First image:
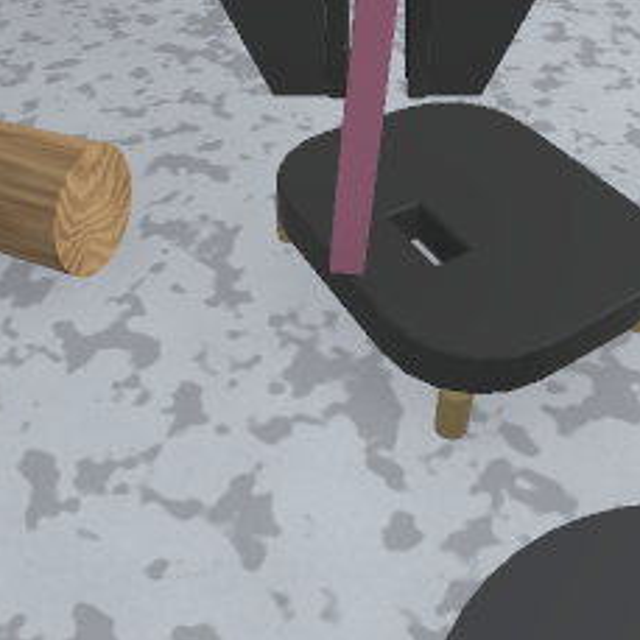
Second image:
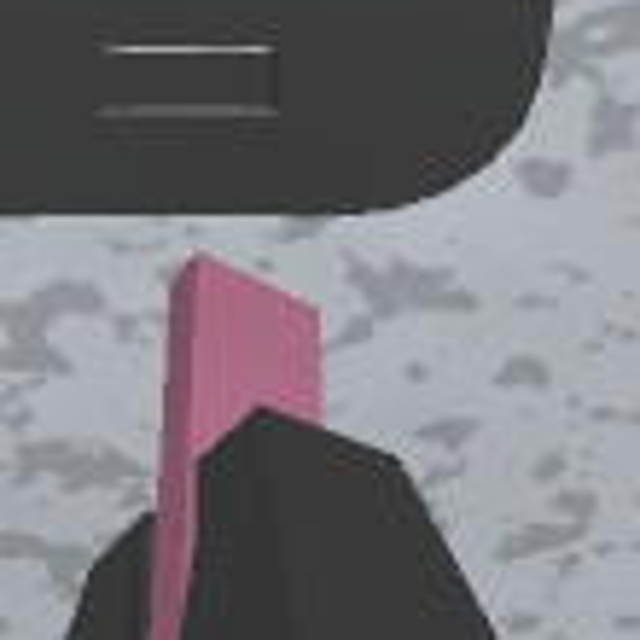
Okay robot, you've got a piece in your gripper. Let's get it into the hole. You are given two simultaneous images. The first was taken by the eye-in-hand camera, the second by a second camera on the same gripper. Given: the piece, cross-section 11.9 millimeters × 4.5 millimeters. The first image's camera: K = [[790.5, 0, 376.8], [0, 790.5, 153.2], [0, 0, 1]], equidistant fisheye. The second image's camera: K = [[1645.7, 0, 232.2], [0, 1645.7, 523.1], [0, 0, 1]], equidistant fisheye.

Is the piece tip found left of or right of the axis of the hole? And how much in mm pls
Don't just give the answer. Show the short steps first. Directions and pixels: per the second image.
Tip at (245, 296), hole at (185, 81)
Gap along the axis ≈ 7.8 mm
Pushed straight in, it lands at (245, 230)
Its miss has a component of 62.9 px right
Scale that way ≈ 12.07 px/mm
Offset = 62.9 / 12.07 = 5.2 mm
=> Right, 5.2 mm

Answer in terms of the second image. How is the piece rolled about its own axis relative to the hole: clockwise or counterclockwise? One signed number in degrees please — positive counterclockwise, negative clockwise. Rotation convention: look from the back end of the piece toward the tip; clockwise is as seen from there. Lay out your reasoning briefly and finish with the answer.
Across its tip, its midline runs from (183, 268) to (304, 324)
Matched to the hole, that would run from (173, 296) to (316, 297)
So it's rolled about 32° clockwise
=> -32

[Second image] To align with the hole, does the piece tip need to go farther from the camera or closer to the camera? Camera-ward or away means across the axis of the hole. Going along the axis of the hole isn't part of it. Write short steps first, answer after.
The second image: tip at (245, 296), hole at (185, 81)
The first image: tip at (347, 245), hole at (427, 231)
Let g be the gap along the axis, d the offset away from the second image's camera, and s the offset to the right in the second image
s ≈ 5.2 mm
In the second image it looks 17.8 mm out along the axis: 0.65 g + 0.76 d - 0.02 s = 17.8
In the first image it looks -2.8 mm out along the axis: 0.78 g - 0.37 d - 0.51 s = -2.8
Solving: g = 7.8 mm, d = 16.9 mm
=> Closer

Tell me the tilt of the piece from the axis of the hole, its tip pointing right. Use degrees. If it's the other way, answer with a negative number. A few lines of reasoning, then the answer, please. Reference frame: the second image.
Tip at (245, 296)
10 mm back along its center line: (244, 380)
If it were straight, that would be at (244, 389)
The difference has a component of 1.0 px left
At about 12.56 px/mm, that's 1.0 / 12.56 = 0.1 mm
Its back end leans asin(0.1 / 10) = 1° that way, so its tip points right
=> 1
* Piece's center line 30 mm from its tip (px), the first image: (370, 39)
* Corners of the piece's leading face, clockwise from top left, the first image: (333, 219), (364, 222), (363, 274), (329, 271)
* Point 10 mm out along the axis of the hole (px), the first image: (431, 178)
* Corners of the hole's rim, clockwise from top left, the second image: (97, 52), (272, 52), (271, 110), (102, 110)
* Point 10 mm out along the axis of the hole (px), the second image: (182, 167)
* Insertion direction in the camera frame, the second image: [0.01, -0.83, 0.56]
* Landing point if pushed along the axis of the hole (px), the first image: (347, 287)
